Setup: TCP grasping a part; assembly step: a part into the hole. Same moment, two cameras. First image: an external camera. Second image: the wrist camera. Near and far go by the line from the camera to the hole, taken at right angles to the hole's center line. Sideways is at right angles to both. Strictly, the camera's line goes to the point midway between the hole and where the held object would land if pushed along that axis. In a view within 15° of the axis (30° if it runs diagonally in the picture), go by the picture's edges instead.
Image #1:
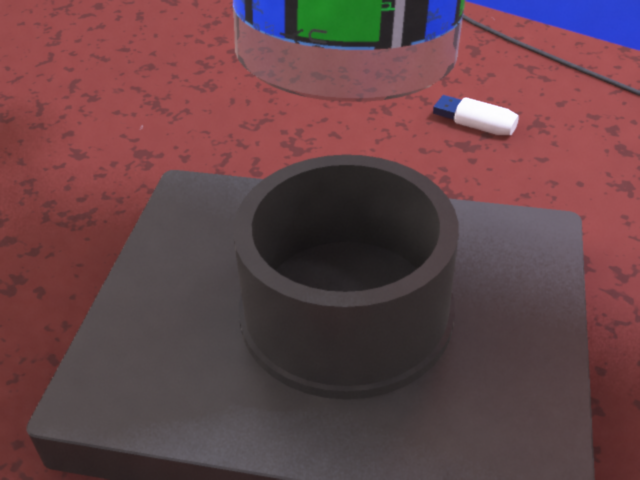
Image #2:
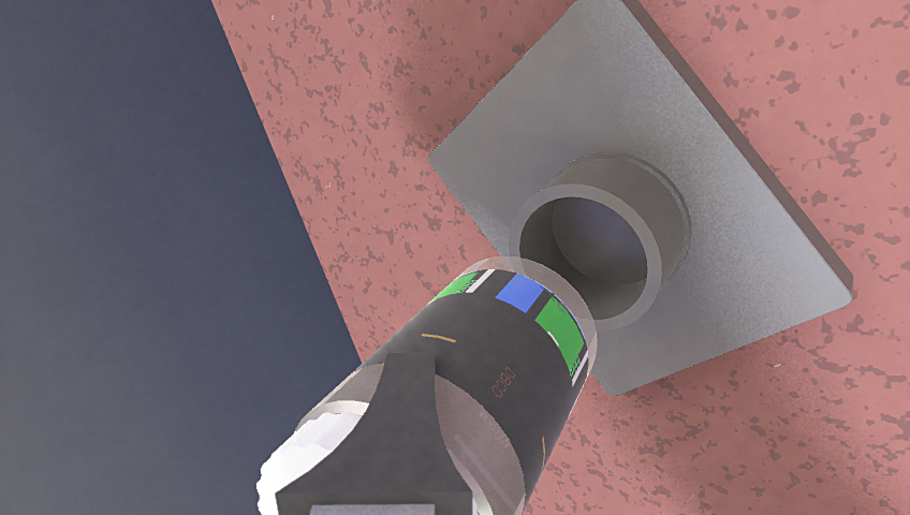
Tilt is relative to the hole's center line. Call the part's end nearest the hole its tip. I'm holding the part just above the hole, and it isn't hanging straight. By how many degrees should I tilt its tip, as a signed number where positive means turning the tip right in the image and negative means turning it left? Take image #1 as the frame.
3°

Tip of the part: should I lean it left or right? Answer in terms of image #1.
Right.

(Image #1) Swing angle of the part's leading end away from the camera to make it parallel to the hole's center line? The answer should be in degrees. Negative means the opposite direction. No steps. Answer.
7

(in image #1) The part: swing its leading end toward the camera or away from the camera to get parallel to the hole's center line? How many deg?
Away, 7°
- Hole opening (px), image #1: [345, 222]
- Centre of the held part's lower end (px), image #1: [345, 55]
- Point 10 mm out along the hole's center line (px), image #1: [345, 199]
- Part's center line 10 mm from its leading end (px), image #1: [347, 18]
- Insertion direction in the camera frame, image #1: [0.03, 0.72, 0.69]
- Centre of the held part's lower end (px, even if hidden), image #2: [519, 328]
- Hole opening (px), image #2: [579, 260]
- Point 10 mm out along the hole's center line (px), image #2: [570, 270]
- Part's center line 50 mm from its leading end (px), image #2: [460, 405]
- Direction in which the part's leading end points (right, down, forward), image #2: [0.44, -0.37, 0.82]
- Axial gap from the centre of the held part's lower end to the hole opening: 60.2 mm
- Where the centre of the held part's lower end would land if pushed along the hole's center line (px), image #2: [581, 261]
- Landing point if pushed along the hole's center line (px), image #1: [346, 222]
